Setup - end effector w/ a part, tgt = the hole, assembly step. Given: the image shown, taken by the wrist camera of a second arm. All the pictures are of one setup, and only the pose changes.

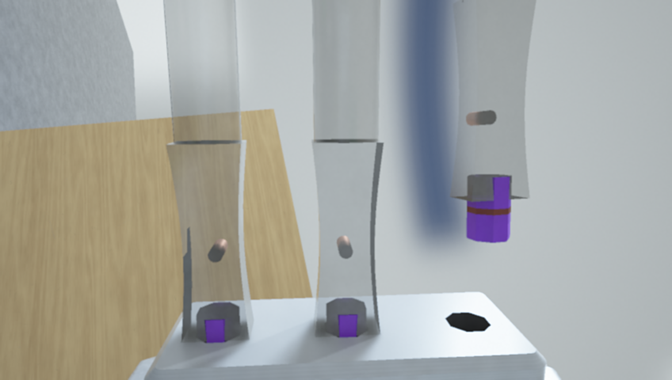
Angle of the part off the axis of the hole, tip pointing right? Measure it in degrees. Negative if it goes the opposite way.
2

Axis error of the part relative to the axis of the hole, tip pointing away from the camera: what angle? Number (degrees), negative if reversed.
-4

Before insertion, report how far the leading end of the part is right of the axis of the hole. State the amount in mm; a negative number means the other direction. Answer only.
2
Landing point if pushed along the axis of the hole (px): (482, 321)

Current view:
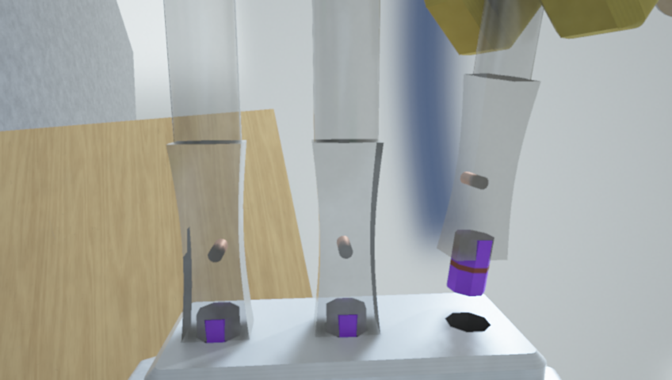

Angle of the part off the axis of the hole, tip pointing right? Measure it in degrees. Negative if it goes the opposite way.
-6

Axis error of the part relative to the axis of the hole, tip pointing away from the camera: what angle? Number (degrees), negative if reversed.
-2

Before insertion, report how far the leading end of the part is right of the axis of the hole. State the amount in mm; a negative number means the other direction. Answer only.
-1
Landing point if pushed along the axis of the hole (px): (464, 306)
